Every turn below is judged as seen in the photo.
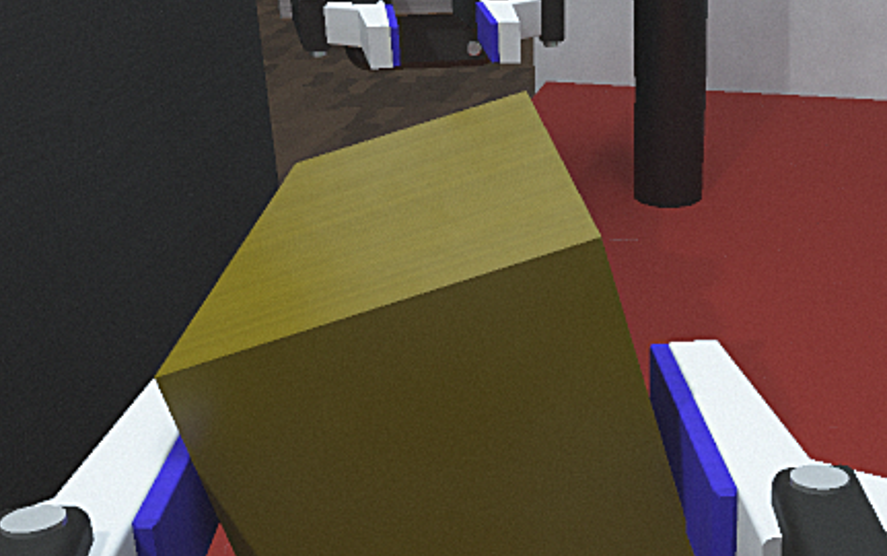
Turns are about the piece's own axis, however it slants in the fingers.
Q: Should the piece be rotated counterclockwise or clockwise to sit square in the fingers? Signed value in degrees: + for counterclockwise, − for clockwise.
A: -16
